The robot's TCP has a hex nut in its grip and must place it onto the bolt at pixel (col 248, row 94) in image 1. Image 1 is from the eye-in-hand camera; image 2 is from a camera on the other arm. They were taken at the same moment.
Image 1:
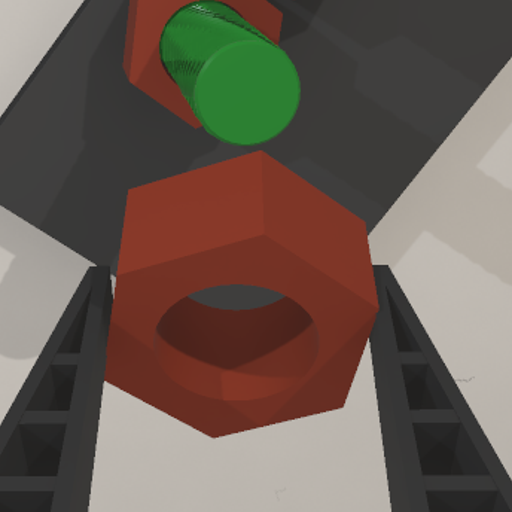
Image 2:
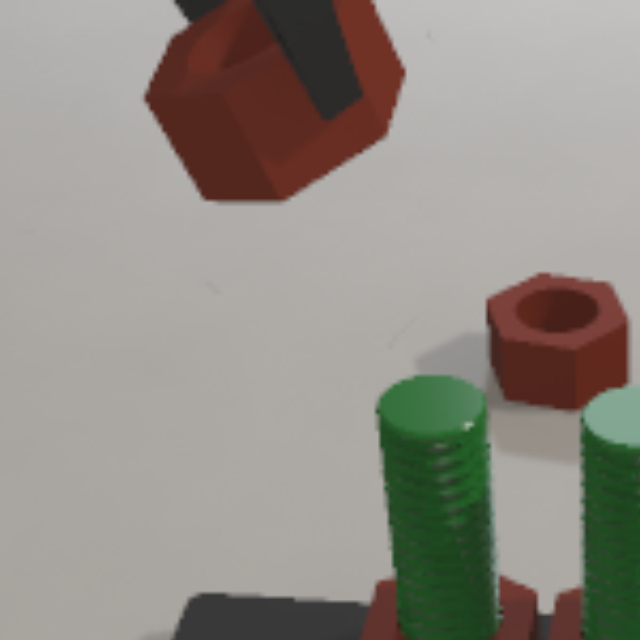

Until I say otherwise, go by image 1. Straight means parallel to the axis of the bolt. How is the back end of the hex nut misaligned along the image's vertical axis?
Tilted down
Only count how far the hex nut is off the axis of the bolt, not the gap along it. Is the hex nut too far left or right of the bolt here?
left
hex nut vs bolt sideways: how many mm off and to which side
11 mm, left
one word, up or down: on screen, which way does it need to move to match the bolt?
up
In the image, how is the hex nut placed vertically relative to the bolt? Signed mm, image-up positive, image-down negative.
-12 mm
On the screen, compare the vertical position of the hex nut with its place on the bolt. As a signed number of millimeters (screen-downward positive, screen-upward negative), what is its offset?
+12 mm
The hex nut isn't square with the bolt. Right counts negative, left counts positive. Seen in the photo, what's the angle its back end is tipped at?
10°
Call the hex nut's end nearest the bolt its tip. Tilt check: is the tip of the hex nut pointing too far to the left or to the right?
right
